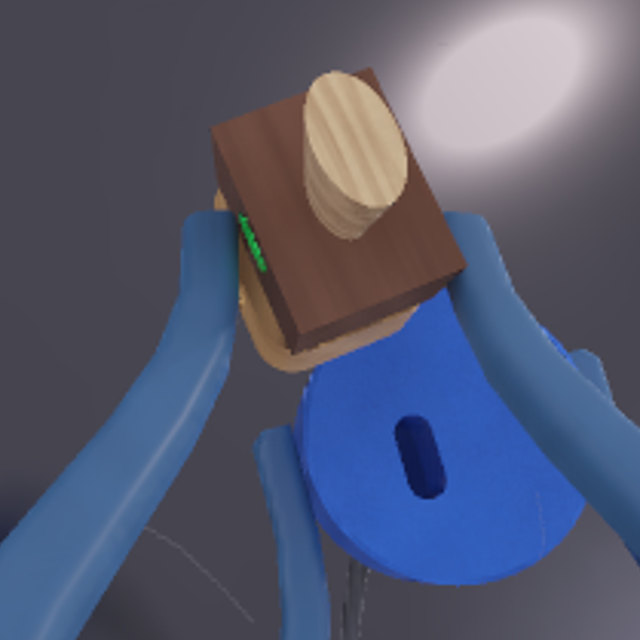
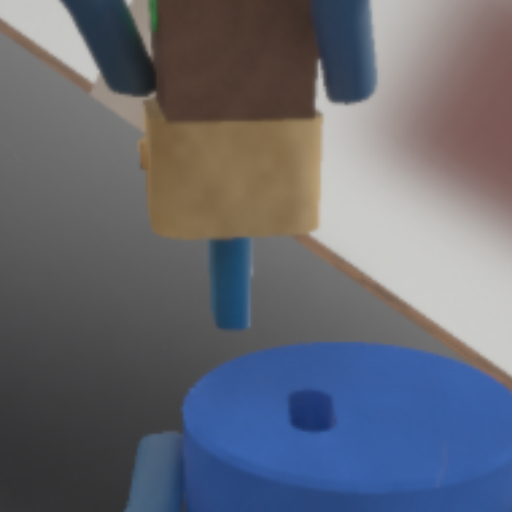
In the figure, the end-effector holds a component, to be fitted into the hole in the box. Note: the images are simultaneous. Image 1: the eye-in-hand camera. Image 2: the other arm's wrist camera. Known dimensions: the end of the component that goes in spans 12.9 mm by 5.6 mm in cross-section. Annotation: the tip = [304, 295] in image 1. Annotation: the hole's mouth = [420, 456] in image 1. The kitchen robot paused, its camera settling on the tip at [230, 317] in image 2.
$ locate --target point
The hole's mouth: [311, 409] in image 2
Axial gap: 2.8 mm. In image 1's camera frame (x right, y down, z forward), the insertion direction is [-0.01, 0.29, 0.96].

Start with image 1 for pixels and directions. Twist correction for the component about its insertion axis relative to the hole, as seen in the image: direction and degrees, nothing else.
clockwise 8°

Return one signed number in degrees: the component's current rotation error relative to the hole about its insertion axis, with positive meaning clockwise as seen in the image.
-8

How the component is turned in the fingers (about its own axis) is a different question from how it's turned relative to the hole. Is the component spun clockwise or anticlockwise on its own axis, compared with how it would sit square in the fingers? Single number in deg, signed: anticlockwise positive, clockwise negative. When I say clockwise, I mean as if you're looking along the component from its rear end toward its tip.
23

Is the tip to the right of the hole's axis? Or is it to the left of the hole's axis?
Left

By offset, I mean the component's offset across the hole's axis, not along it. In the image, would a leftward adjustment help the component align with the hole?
No

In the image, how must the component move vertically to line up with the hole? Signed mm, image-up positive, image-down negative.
-25.2 mm

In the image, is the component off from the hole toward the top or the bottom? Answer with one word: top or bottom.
top

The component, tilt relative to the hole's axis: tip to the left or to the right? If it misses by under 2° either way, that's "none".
none
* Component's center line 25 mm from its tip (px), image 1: [317, 254]
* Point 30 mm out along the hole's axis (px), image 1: [460, 435]
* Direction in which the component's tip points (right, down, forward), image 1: [-0.01, 0.29, 0.96]
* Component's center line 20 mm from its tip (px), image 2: [229, 191]
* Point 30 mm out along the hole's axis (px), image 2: [319, 185]
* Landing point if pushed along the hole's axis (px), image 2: [230, 333]
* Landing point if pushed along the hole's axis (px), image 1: [302, 299]
